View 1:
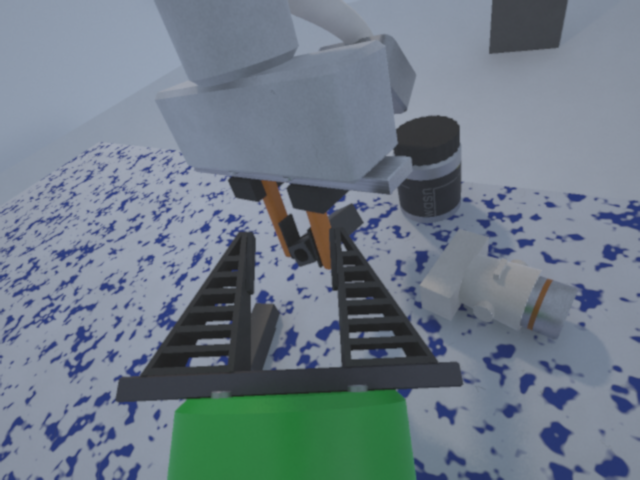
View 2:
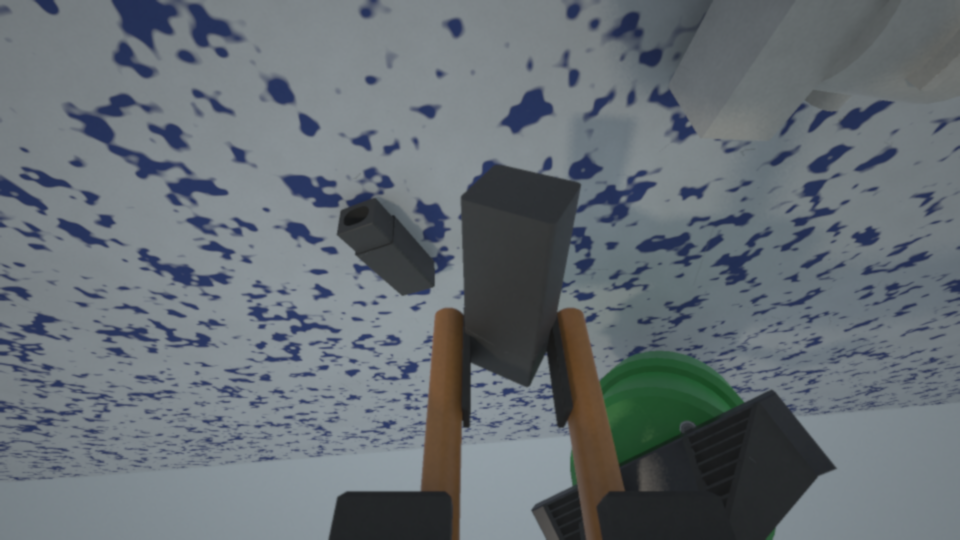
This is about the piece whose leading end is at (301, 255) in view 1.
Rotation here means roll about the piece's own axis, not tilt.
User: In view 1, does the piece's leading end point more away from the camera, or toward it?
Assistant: Toward
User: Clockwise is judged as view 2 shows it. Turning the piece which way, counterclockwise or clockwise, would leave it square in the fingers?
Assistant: Counterclockwise
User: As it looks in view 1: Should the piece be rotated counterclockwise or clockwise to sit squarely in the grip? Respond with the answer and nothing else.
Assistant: Clockwise
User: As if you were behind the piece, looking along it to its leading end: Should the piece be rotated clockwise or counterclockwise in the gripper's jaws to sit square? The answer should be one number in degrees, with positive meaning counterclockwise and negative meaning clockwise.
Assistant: 28.0
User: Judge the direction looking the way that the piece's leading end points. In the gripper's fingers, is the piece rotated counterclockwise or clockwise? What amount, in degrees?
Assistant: Clockwise, 28.0 deg
